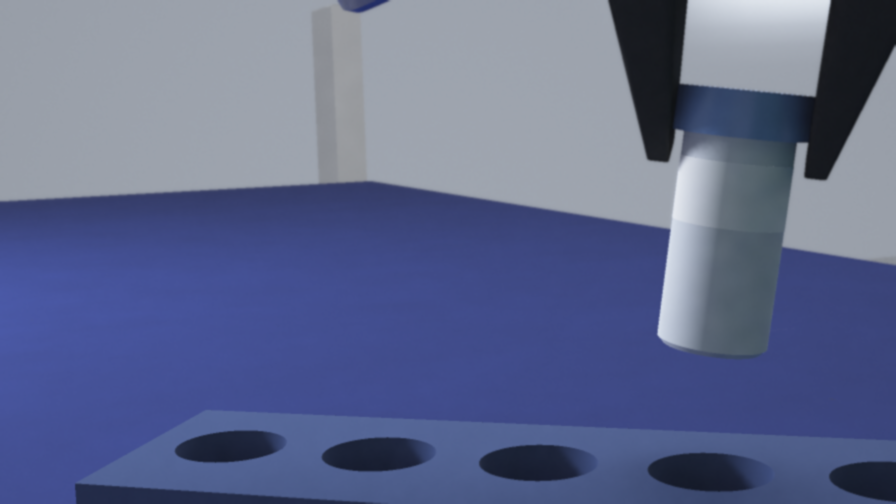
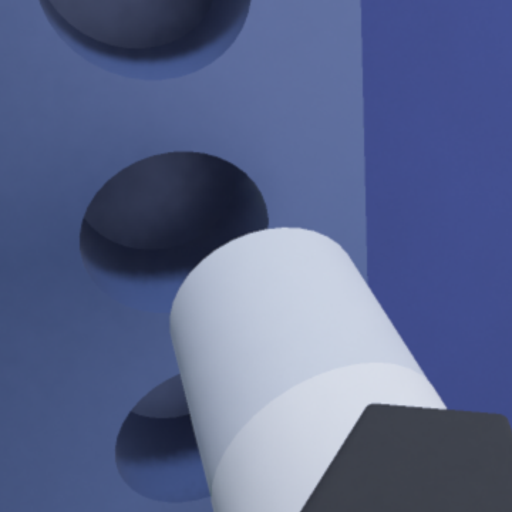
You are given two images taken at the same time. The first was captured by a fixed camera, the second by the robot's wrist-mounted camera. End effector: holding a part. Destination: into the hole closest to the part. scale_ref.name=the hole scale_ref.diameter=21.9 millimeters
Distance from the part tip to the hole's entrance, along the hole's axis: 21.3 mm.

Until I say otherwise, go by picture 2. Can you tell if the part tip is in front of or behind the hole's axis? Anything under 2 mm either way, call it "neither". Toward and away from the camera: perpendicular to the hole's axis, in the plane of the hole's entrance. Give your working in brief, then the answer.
Picture 2: tip at (266, 302), hole at (179, 234)
Picture 1: tip at (711, 346), hole at (710, 471)
Let g be the gap along the axis, d the offset away from picture 2's camera, and s the offset to the right in picture 2
s ≈ 5.3 mm
In picture 2 it looks 9.9 mm out along the axis: 0.42 g + 0.91 d - 0.06 s = 9.9
In picture 1 it looks 22.0 mm out along the axis: 0.95 g + 0.07 d + 0.3 s = 22.0
Solving: g = 21.4 mm, d = 1.4 mm
Answer: neither
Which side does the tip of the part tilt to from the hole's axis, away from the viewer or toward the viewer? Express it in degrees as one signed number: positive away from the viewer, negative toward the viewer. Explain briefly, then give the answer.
Tip at (266, 302)
20 mm back along its center line: (326, 438)
If it were straight, that would be at (326, 413)
The difference has a component of 22.8 px away from the viewer
At about 9.09 px/mm, that's 22.8 / 9.09 = 2.5 mm
Its back end leans asin(2.5 / 20) = 7° that way, so its tip points toward the viewer
Answer: -7
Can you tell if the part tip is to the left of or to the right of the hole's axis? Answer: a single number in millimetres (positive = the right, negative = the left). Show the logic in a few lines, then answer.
Tip at (266, 302), hole at (179, 234)
Gap along the axis ≈ 21.3 mm
Pushed straight in, it lands at (225, 225)
Its miss has a component of 45.4 px to the right
Scale that way ≈ 8.5 px/mm
Offset = 45.4 / 8.5 = 5.3 mm
Answer: 5.3
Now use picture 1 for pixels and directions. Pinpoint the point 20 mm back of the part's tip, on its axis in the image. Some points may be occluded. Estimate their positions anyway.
(726, 235)
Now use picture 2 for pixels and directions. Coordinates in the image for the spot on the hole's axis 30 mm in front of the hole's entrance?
(229, 361)
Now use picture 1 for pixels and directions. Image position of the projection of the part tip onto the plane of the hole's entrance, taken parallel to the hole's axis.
(711, 461)
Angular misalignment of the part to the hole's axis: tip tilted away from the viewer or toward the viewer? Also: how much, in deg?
Away, 1°
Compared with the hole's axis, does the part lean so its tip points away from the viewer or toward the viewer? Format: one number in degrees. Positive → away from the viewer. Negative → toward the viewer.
1
